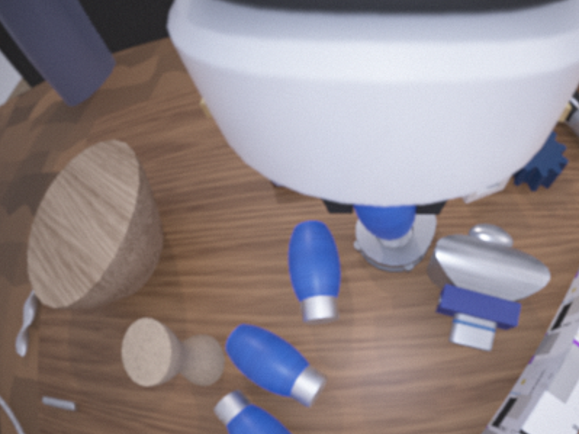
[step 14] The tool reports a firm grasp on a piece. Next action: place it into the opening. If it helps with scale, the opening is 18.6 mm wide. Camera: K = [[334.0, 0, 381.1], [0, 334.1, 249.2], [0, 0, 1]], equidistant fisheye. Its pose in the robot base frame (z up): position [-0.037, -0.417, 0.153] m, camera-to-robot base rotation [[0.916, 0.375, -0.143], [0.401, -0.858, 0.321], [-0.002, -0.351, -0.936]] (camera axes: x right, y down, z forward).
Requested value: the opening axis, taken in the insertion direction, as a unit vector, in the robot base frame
[0.00, 0.00, -1.00]
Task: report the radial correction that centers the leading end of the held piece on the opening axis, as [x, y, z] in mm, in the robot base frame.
[-1.4, 1.8, 0.0]
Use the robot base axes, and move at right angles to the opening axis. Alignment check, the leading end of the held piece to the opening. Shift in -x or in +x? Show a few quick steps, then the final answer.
Move right ≈ -0.8 mm, along [0.95, 0.32, 0.00]
Move away from the camera ≈ 2.1 mm, along [-0.32, 0.95, 0.00]
x: -0.8 × 0.95 + 2.1 × -0.32 = -1.4 mm
=> -x
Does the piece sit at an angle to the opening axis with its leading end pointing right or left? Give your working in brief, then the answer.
Leading end at (395, 230)
20 mm back along its center line: (388, 211)
If it were straight, that would be at (396, 210)
The difference has a component of 8.7 px left
At about 2.52 px/mm, that's 8.7 / 2.52 = 3.5 mm
Its back end leans asin(3.5 / 20) = 10° that way, so its leading end points right
=> Right
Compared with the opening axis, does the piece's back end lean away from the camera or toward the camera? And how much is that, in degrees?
Toward, 1 degree
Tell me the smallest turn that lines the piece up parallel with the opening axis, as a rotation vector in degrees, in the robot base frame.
[-4, 9, 0]
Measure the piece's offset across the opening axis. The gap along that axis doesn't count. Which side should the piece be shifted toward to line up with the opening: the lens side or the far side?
the far side
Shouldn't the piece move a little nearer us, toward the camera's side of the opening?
No
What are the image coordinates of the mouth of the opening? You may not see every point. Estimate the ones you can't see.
(393, 229)
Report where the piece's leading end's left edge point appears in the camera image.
(378, 230)
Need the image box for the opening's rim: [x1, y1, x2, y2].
[373, 211, 413, 247]
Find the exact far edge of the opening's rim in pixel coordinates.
(394, 211)
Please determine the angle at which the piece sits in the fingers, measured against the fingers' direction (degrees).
10 degrees
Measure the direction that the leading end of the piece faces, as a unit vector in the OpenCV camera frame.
[0.18, 0.34, 0.92]
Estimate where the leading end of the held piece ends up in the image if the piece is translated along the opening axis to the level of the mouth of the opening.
(394, 233)
